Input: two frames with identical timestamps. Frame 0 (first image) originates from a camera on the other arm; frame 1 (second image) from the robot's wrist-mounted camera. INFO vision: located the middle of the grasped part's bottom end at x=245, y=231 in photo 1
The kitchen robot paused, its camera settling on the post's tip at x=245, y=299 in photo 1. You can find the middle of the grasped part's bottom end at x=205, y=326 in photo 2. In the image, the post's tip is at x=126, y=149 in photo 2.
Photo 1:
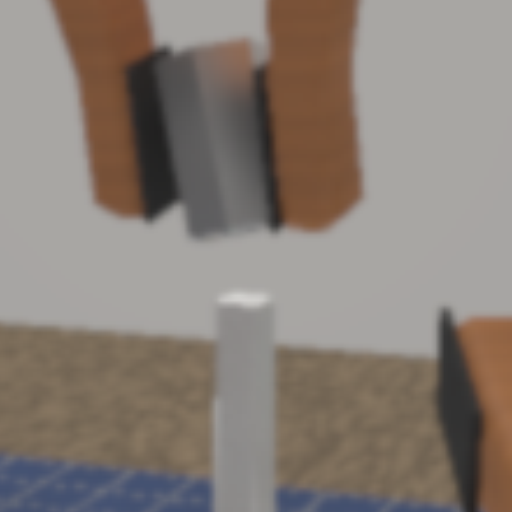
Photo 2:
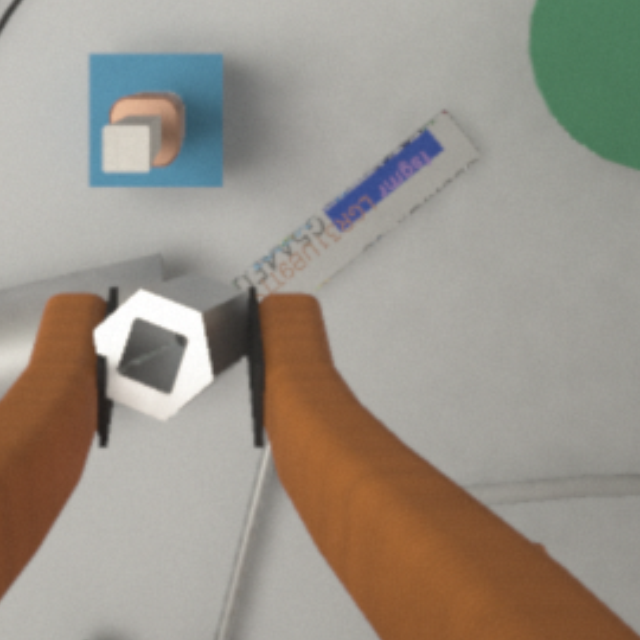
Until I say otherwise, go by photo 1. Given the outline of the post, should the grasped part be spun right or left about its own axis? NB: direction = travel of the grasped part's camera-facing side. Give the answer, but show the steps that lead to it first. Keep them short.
Across its leading end, its midline runs from x=208, y=237 to x=279, y=226
Matched to the post, that would run from x=221, y=234 to x=267, y=229
So it's rolled about 18° left
Answer: Right

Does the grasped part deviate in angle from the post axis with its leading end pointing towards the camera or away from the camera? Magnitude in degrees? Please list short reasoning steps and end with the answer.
If it were straight, the grasped part would be seen about 82° from end-on
It's seen about 92° from end-on
Its tail end leans 92 - 82 = 10° away from the camera, so its leading end points towards the camera
Answer: 10° towards

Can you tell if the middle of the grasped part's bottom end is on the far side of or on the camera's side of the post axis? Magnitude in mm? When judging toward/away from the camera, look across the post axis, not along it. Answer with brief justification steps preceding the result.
Leading end at x=245, y=231, post at x=245, y=299
Gap along the axis ≈ 12.7 mm
Pushed straight on, it lands at x=244, y=335
Its miss has a component of 36.5 px towards the camera
Scale that way ≈ 1.5 px/mm
Offset = 36.5 / 1.5 = 24.3 mm
Answer: 24.3 mm to the camera's side

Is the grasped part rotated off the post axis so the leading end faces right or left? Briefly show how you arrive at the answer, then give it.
Leading end at x=245, y=231
20 mm back along its center line: x=213, y=71
If it were straight, that would be at x=245, y=67
The difference has a component of 32.8 px left
At about 8.19 px/mm, that's 32.8 / 8.19 = 4.0 mm
Its tail end leans asin(4.0 / 20) = 12° that way, so its leading end points right
Answer: Right
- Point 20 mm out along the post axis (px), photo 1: x=246, y=153
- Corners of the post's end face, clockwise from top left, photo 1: x=214, y=300, x=235, y=293, x=276, y=297, x=256, y=305
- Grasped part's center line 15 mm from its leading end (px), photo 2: x=172, y=344
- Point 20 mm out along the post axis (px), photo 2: x=115, y=159
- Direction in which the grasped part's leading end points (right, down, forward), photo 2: [0.26, 0.06, 0.96]
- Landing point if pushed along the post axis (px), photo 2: x=204, y=307

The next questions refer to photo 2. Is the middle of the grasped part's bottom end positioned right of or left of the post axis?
Right

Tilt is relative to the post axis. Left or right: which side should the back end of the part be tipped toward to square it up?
Right

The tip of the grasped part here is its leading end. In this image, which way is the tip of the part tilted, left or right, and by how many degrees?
Right, 15 degrees
